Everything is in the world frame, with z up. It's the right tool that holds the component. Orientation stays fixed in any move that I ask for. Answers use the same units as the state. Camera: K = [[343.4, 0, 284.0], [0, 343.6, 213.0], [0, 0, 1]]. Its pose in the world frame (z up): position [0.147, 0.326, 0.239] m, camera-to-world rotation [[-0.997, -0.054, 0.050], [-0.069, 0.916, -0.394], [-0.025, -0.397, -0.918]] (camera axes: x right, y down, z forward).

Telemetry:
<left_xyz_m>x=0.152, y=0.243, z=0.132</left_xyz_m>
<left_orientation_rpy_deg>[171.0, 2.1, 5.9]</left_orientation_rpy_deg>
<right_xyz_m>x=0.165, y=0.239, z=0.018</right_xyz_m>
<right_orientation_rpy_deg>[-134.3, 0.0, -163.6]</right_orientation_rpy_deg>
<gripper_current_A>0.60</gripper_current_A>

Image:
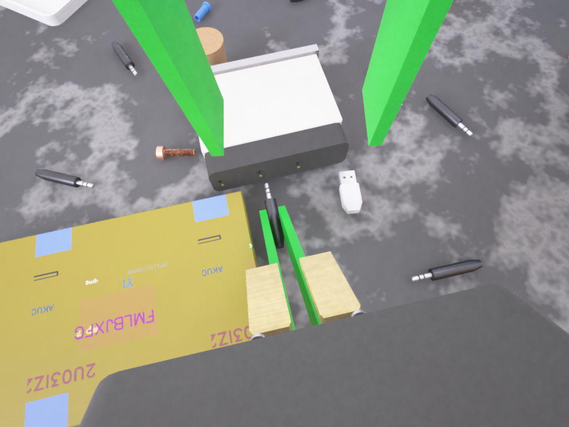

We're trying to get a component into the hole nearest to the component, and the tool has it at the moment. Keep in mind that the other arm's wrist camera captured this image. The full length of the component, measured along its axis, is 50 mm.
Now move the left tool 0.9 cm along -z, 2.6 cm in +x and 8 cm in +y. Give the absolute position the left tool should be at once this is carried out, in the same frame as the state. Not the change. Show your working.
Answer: Now at x=0.152, y=0.243, z=0.132
Move by x=0.026, y=0.080, z=-0.009
x: 0.152 + 0.026 = 0.178
y: 0.243 + 0.080 = 0.323
z: 0.132 - 0.009 = 0.123
Answer: x=0.178, y=0.323, z=0.123
